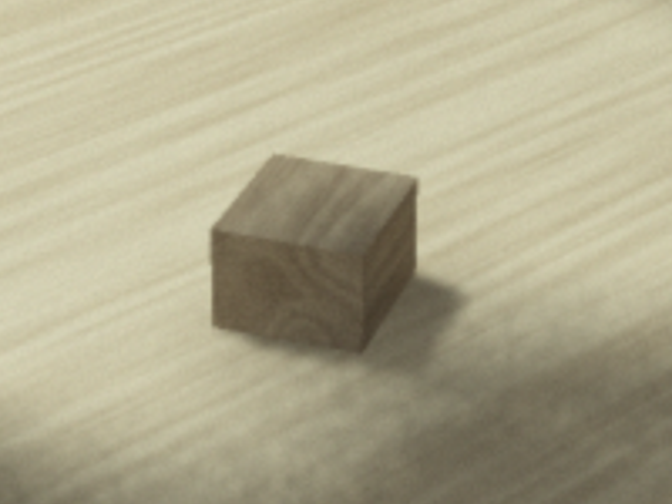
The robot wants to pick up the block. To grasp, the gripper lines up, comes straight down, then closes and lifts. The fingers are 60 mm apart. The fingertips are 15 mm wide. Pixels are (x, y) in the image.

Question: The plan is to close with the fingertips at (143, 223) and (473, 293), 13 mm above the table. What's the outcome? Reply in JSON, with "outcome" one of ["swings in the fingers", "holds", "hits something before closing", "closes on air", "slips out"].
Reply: {"outcome": "holds"}
